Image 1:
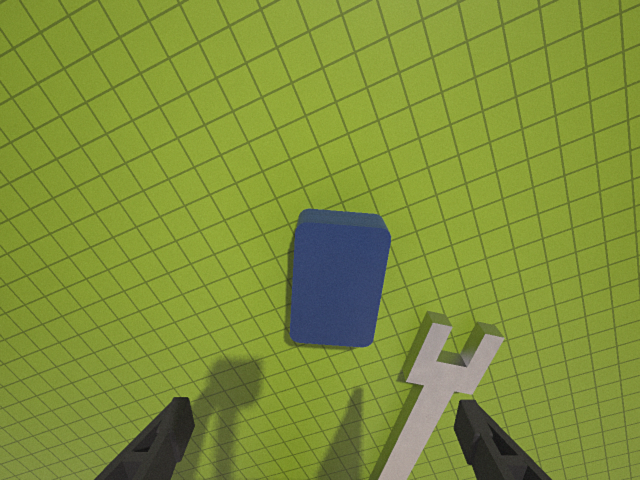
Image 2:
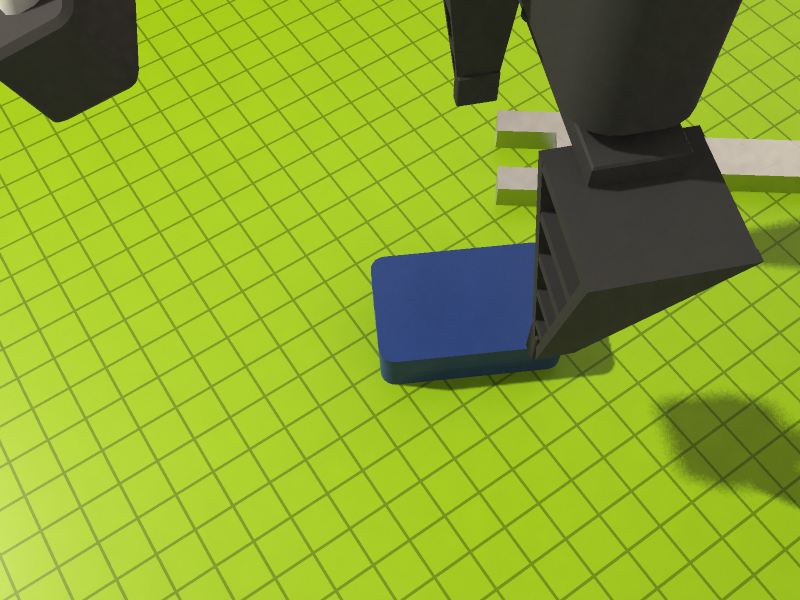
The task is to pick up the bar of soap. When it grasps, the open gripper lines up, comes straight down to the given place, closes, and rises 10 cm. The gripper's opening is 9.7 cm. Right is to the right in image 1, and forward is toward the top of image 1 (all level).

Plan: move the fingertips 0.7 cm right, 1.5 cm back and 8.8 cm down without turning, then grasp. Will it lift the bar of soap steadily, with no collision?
Yes.
